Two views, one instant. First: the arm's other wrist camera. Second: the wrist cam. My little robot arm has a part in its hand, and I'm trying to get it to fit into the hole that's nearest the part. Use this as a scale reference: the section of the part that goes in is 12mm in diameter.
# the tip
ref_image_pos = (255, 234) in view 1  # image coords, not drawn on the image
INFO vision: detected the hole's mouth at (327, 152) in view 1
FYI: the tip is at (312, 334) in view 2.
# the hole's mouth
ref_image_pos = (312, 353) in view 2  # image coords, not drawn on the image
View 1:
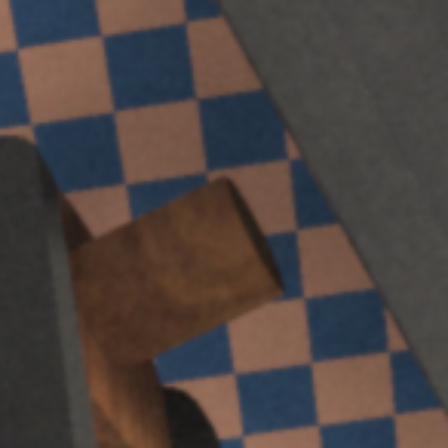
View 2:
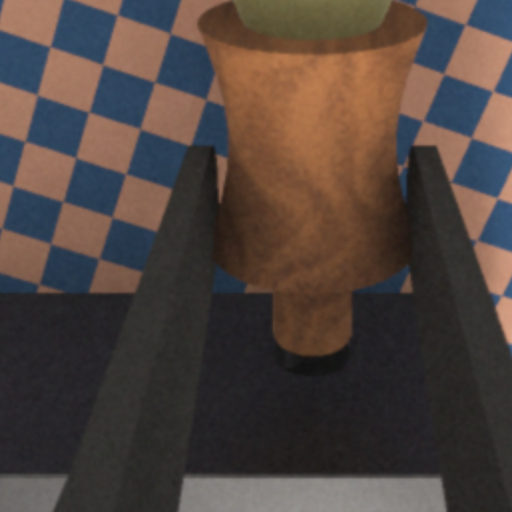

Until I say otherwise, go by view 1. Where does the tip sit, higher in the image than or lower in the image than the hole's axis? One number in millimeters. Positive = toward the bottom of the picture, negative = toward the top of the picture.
+3.8
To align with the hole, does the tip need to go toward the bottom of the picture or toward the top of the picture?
Up
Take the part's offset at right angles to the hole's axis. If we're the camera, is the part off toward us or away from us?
toward us
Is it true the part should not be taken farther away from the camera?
No
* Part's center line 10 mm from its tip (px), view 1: (157, 281)
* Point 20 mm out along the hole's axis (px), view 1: (138, 245)
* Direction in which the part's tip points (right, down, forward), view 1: [0.87, -0.45, -0.21]
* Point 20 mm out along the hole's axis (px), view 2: (312, 245)
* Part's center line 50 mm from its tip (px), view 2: (312, 17)
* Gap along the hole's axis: 8.6 mm
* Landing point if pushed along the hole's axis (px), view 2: (312, 381)
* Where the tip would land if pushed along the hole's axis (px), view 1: (343, 191)
